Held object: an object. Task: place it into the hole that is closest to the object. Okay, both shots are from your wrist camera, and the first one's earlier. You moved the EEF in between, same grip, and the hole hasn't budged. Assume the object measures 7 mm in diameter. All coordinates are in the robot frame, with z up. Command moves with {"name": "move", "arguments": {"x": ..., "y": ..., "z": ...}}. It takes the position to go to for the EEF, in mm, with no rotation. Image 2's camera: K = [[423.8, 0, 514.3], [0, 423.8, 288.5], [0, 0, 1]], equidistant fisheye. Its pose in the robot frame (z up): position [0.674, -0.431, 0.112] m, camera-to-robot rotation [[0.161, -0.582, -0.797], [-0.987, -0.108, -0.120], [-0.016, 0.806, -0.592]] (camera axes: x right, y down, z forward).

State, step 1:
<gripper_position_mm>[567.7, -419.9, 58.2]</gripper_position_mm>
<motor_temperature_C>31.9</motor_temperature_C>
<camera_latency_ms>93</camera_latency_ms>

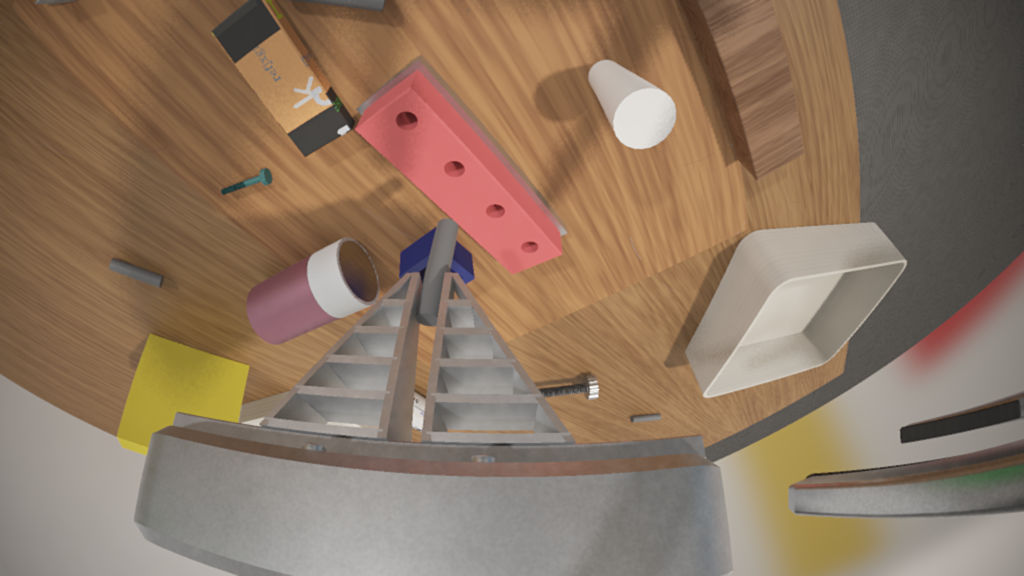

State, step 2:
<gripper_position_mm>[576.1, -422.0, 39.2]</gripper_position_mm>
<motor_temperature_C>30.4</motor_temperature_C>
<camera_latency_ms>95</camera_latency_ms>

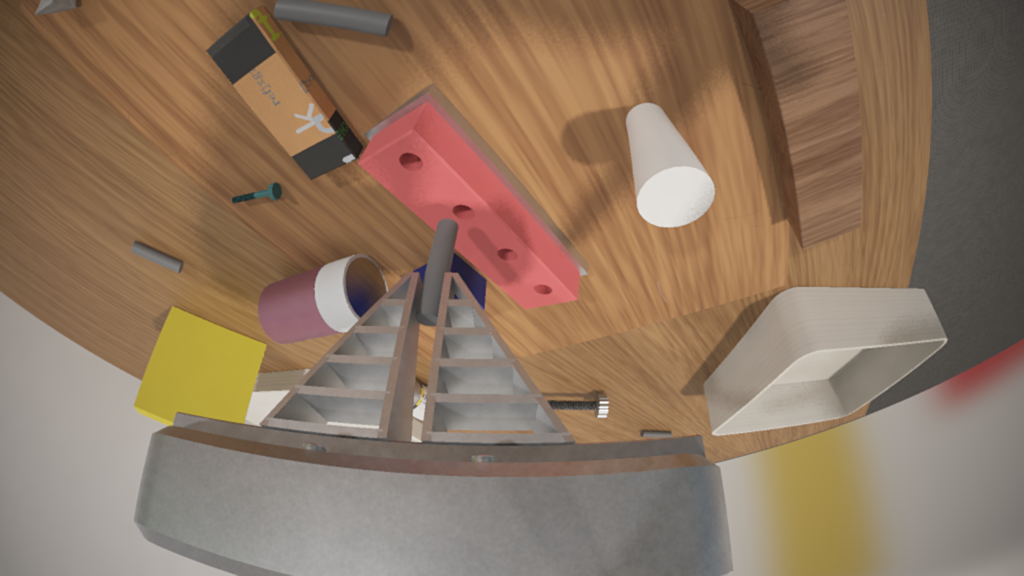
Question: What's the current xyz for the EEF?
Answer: [576.1, -422.0, 39.2]

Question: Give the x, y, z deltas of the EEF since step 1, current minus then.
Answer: [8.4, -2.1, -19.0]

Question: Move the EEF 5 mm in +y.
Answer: {"name": "move", "arguments": {"x": 576.1, "y": -417.0, "z": 39.2}}
